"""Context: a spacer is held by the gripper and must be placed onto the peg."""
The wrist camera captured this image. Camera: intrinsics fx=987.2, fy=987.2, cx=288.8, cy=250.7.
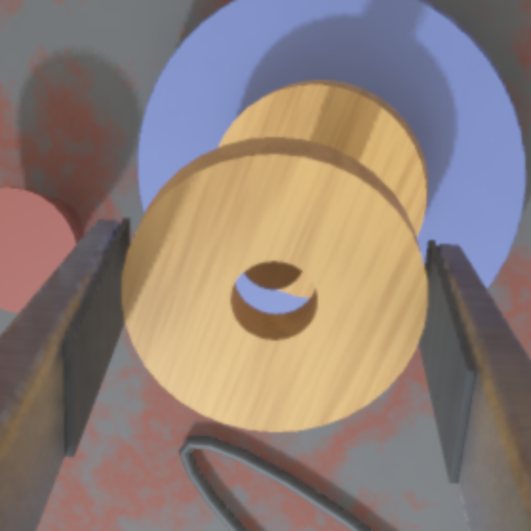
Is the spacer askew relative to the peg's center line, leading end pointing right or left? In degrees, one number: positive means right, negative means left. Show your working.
Leading end at x=276, y=276
10 mm back along its center line: x=274, y=304
If it were straight, that would be at x=262, y=296
The difference has a component of 11.1 px right
At about 6.79 px/mm, that's 11.1 / 6.79 = 1.6 mm
Its tail end leans asin(1.6 / 10) = 9° that way, so its leading end points left
So: -9
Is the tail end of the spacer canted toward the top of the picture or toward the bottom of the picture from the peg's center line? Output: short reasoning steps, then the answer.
Leading end at x=276, y=276
10 mm back along its center line: x=274, y=304
If it were straight, that would be at x=262, y=296
The difference has a component of 7.4 px toward the bottom of the picture
At about 6.55 px/mm, that's 7.4 / 6.55 = 1.1 mm
Its tail end leans asin(1.1 / 10) = 6° that way, so its leading end points toward the top of the picture
So: Down
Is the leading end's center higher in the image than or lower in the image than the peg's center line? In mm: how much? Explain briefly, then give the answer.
Leading end at x=276, y=276, peg at x=271, y=257
Gap along the axis ≈ 5.8 mm
Pushed straight on, it lands at x=283, y=265
Its miss has a component of 7.1 px toward the bottom of the picture
Scale that way ≈ 6.0 px/mm
Offset = 7.1 / 6.0 = 1.2 mm
So: 1.2 mm lower
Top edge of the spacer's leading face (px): x=275, y=136
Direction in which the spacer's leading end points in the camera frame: [0.02, -0.38, 0.92]
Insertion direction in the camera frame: [0.18, -0.27, 0.95]
